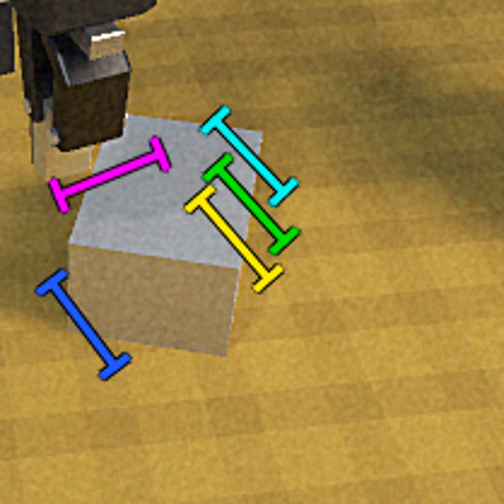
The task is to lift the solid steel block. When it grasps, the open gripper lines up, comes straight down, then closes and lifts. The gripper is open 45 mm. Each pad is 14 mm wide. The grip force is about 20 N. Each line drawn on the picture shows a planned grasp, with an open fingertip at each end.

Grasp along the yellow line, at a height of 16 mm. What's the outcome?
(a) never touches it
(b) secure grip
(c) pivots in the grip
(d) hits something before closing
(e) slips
d
